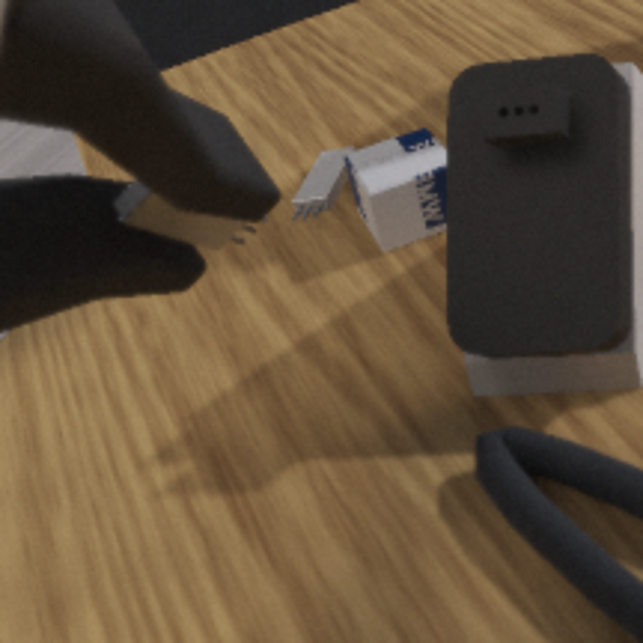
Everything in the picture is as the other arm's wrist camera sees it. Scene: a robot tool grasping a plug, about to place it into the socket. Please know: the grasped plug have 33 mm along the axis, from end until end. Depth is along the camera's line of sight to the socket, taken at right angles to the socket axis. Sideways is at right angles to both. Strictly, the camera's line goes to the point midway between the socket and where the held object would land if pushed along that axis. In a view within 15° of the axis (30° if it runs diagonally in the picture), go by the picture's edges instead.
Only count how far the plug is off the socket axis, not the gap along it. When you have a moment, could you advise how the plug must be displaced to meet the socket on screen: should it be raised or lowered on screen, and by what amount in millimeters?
Raised, 34.3 mm
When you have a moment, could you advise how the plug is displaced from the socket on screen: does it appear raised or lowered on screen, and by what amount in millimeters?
Lowered, 34.3 mm
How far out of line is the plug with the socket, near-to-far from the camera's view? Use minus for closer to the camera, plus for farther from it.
+23.5 mm
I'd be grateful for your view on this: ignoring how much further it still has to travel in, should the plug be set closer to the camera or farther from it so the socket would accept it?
closer
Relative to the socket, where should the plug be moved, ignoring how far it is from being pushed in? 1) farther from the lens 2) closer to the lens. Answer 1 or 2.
2
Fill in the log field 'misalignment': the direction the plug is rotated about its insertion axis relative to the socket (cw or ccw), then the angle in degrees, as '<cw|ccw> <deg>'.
ccw 36
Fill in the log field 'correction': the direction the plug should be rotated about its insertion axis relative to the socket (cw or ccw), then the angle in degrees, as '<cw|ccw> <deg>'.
cw 36
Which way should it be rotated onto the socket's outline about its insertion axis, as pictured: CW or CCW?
CW
